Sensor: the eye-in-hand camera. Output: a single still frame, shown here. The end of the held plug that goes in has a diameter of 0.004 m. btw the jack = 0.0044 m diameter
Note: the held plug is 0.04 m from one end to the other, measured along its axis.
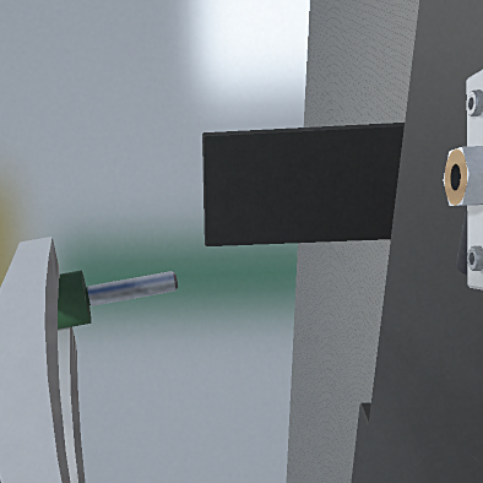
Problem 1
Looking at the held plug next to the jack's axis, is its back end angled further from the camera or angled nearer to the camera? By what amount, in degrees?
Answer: 6 degrees nearer

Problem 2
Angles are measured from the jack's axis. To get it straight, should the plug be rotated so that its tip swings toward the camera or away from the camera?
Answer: Toward the camera

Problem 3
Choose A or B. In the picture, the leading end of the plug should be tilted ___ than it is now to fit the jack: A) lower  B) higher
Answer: A

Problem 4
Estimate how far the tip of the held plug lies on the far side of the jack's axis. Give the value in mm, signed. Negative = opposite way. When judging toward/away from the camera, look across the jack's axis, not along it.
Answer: 17

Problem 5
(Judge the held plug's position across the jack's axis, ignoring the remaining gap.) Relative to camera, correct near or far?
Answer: Near

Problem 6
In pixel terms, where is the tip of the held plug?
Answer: [176, 280]

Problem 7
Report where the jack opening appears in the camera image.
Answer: [455, 177]

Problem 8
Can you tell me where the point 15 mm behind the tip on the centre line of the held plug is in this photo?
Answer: [101, 294]

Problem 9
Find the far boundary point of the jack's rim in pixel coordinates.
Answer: [450, 178]

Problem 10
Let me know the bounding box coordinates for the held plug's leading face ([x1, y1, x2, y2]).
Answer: [175, 273, 178, 287]

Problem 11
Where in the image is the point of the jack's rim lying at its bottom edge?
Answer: [455, 190]

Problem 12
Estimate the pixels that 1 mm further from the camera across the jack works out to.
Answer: 2.5

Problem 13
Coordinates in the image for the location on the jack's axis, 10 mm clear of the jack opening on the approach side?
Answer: [393, 180]

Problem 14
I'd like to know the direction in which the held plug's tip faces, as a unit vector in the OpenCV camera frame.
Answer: [0.98, -0.18, 0.02]

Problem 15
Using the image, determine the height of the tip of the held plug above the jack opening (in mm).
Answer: 47

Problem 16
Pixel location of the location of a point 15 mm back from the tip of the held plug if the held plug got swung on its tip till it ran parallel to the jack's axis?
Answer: [100, 283]

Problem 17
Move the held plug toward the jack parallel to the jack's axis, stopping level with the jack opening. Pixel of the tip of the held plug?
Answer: [420, 271]

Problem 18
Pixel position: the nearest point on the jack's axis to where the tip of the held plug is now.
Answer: [171, 190]
